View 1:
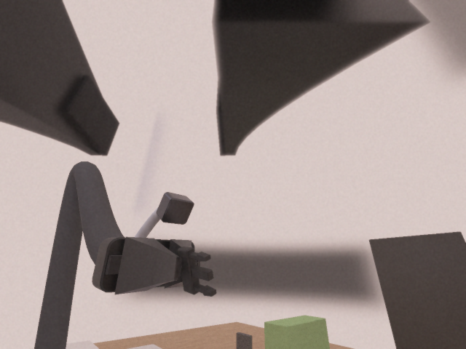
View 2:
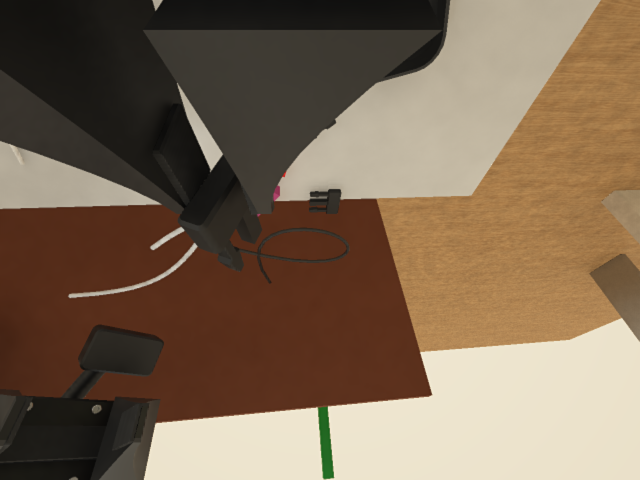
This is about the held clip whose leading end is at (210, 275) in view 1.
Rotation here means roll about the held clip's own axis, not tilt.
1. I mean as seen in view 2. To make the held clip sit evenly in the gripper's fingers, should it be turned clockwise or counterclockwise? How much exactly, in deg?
counterclockwise, 20°
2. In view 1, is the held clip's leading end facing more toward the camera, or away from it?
toward
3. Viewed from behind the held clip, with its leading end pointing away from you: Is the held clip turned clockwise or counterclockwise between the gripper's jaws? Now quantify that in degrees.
clockwise, 20°
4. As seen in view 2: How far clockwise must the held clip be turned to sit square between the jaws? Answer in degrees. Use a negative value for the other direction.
-20
